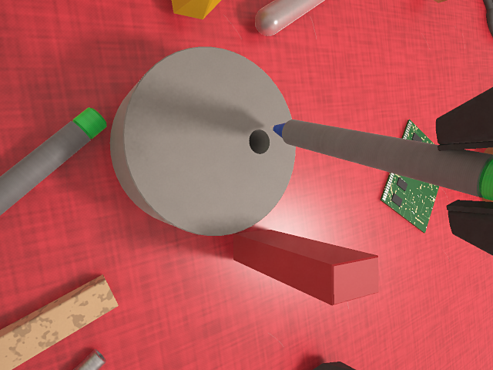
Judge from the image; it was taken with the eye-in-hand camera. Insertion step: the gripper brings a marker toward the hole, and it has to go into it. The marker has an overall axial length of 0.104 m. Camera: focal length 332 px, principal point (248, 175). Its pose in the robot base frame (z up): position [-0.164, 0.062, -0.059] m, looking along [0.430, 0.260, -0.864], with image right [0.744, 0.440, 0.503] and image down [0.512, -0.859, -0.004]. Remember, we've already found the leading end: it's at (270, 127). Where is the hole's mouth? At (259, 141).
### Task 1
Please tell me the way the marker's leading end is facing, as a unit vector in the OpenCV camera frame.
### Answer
[-0.53, -0.25, 0.81]
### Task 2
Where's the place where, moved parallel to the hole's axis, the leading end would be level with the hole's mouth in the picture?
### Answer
(267, 128)
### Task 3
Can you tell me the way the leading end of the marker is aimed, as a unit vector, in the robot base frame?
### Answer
[-0.18, 0.19, -0.97]
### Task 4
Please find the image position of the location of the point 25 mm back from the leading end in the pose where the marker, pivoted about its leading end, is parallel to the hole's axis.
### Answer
(304, 119)
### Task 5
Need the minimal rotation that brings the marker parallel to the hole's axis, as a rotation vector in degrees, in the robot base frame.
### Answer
[-11, -10, 0]
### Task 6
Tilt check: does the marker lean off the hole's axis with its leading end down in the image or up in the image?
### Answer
up
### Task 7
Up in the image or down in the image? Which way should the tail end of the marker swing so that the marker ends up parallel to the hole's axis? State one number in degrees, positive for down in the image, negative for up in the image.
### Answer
-15
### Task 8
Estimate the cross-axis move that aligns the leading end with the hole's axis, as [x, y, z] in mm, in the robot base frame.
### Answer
[-0.4, -8.3, 0.0]
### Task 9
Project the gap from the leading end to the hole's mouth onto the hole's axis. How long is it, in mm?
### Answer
3.0 mm
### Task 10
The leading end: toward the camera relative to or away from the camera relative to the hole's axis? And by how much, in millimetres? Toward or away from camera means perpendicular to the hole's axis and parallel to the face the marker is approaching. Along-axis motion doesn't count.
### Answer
6.0 mm away
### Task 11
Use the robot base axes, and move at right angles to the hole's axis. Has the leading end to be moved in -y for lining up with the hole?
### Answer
yes
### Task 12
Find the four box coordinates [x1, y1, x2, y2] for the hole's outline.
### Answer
[249, 129, 269, 154]
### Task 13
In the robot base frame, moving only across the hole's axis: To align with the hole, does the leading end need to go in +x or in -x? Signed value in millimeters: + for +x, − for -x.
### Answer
-0.4
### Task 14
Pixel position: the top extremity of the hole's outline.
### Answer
(257, 129)
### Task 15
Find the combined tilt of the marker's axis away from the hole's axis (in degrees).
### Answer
15
